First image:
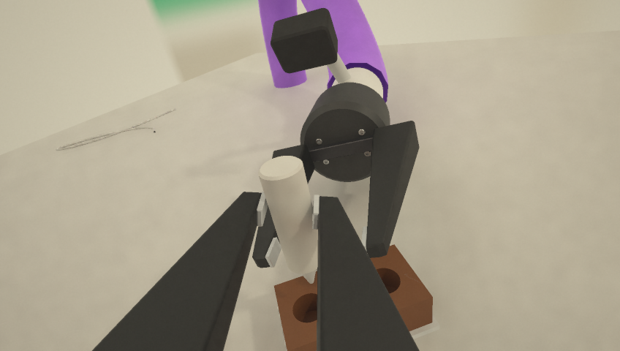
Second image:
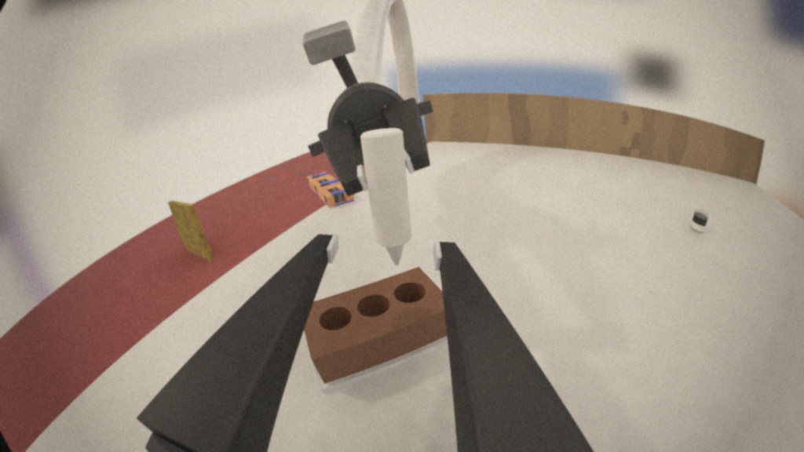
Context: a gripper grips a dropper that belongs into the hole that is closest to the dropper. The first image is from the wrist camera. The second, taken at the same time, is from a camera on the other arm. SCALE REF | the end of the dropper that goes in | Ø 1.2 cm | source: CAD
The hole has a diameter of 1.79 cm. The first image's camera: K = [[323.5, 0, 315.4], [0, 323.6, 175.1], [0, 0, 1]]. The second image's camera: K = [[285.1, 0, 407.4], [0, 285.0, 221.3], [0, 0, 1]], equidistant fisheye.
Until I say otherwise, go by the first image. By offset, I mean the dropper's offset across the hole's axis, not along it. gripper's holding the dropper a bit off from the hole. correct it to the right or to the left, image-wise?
to the left

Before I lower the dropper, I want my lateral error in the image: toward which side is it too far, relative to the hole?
The right.

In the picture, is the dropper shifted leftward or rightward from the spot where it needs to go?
It's shifted rightward.

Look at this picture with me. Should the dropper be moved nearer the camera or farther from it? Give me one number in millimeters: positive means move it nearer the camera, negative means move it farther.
-2 mm

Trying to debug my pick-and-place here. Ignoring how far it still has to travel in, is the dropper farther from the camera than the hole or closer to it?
Closer
